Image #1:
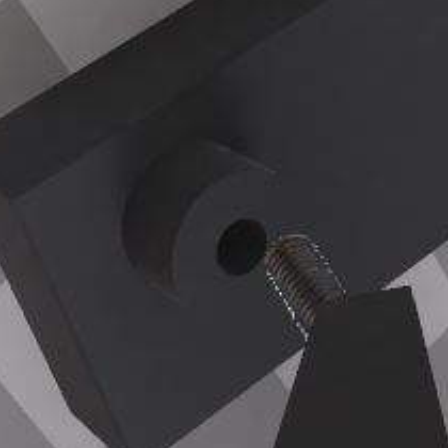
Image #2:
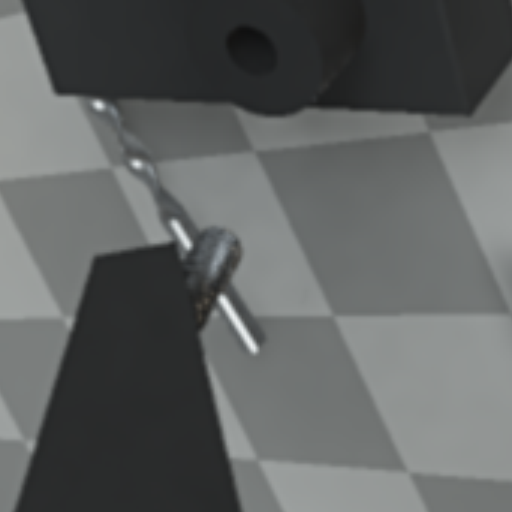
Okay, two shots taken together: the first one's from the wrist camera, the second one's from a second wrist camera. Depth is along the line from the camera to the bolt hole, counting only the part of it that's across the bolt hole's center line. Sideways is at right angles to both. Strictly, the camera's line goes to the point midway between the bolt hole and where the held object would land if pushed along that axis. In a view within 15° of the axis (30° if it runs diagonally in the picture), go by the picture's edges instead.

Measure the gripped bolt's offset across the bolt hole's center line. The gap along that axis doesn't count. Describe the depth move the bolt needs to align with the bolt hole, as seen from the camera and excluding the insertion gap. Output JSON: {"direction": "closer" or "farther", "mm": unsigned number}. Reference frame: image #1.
{"direction": "farther", "mm": 14}
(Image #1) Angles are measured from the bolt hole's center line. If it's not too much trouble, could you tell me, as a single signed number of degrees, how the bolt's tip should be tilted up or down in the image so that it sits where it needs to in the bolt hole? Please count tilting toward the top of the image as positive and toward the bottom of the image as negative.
-18°
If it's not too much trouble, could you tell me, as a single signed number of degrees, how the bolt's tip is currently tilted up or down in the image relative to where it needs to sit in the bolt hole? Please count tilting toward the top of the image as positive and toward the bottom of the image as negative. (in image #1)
+18°
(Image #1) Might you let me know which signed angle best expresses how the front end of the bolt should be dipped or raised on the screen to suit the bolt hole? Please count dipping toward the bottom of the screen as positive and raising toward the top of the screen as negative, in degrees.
+18°
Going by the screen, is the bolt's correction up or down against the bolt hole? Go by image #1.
The correction is down on the screen.
